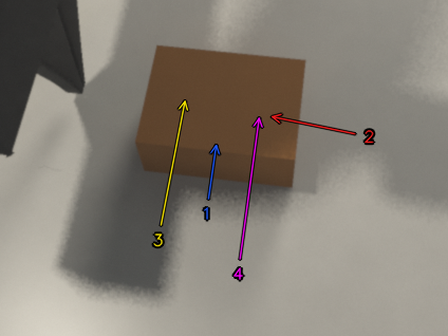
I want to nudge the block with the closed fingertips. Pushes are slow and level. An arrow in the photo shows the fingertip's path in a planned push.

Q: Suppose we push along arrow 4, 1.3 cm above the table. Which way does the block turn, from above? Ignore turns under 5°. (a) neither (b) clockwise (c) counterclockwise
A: c
